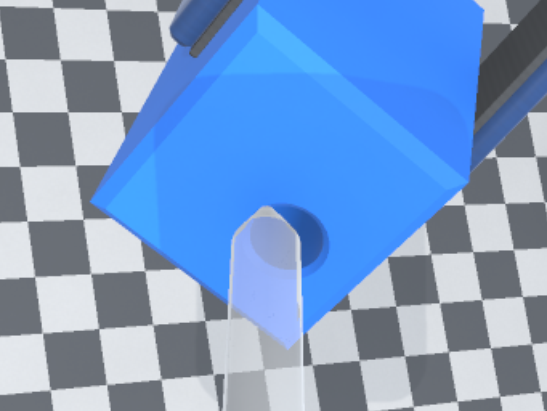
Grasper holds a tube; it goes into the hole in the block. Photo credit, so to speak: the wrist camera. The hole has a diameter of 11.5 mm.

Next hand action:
Swing the tube's rear end 9.2° left, pivoting on its leading end. Shift the tube 0.004 m right and 0.004 m farther from the camera. Then push it straight in.
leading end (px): [266, 213]
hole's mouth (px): [285, 242]
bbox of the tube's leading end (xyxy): [258, 205, 274, 220]
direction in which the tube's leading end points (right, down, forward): [-0.02, -0.63, 0.78]
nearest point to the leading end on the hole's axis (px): [285, 243]
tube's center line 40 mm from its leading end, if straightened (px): [213, 372]
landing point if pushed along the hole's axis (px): [266, 211]
